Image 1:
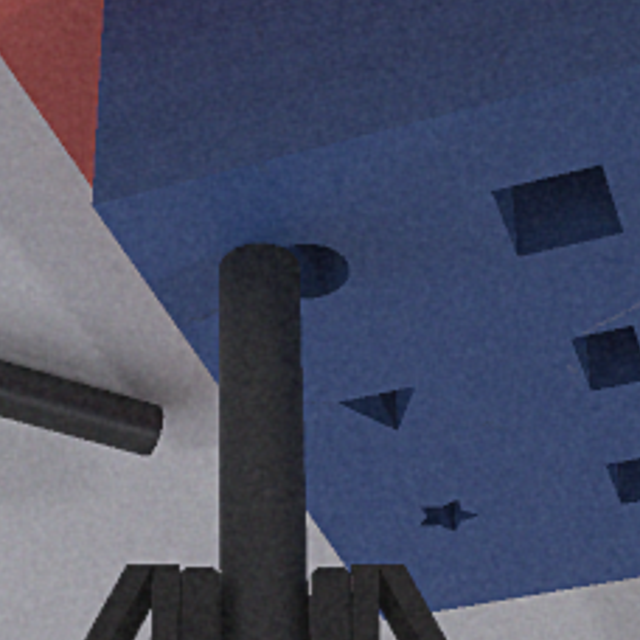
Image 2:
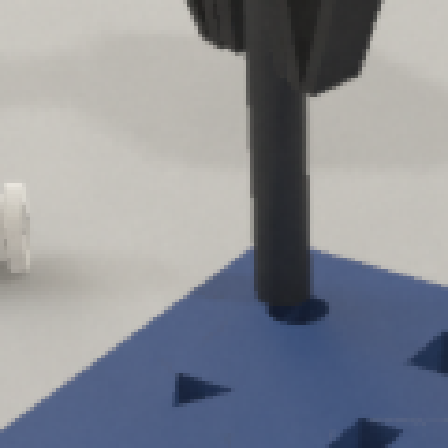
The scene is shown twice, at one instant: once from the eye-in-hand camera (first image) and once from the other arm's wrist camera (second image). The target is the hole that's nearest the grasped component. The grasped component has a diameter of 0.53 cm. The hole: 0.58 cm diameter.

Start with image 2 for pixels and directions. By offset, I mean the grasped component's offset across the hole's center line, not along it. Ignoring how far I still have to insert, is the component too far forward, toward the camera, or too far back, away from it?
It's too far back.

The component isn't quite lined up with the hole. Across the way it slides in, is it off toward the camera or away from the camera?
away

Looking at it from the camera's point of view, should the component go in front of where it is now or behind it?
front

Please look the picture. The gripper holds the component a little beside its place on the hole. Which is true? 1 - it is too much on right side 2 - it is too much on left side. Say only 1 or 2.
2
